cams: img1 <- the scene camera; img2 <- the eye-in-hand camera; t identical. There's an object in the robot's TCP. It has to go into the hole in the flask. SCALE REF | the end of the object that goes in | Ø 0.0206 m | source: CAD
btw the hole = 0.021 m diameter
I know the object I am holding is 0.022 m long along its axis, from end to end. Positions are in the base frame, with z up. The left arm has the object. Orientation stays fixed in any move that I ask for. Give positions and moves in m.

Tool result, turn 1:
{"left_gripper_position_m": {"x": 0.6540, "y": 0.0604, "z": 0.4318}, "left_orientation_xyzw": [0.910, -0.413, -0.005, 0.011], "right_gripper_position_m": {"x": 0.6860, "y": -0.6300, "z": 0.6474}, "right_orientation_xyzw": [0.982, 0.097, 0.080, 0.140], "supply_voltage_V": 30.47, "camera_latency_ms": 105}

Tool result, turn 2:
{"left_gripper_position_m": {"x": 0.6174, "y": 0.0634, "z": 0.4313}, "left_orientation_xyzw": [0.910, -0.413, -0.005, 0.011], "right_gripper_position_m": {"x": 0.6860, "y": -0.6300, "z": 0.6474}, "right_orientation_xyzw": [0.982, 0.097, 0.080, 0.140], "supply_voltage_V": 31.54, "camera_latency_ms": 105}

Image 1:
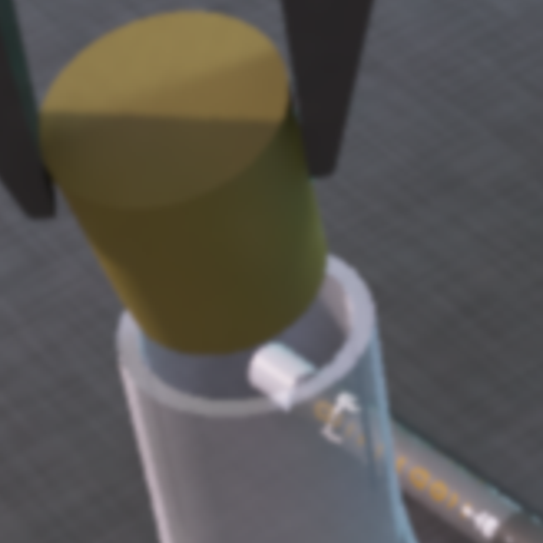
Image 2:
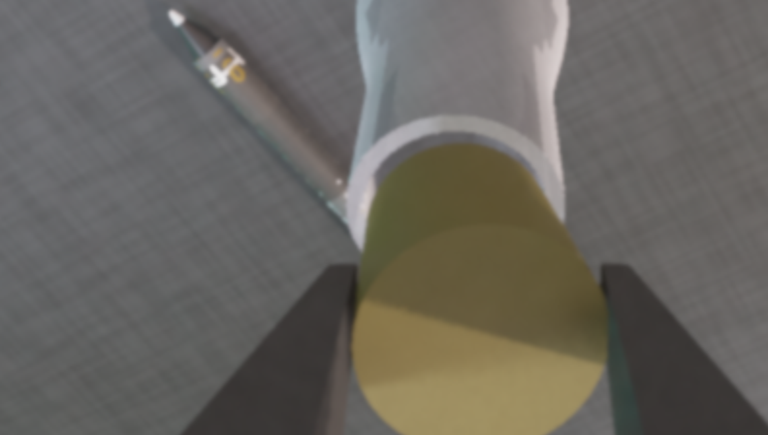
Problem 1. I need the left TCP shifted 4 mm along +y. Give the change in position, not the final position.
{"x": 0.0000, "y": 0.0040, "z": 0.0000}
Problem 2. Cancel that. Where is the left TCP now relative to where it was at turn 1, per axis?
{"x": -0.0366, "y": 0.0030, "z": -0.0005}
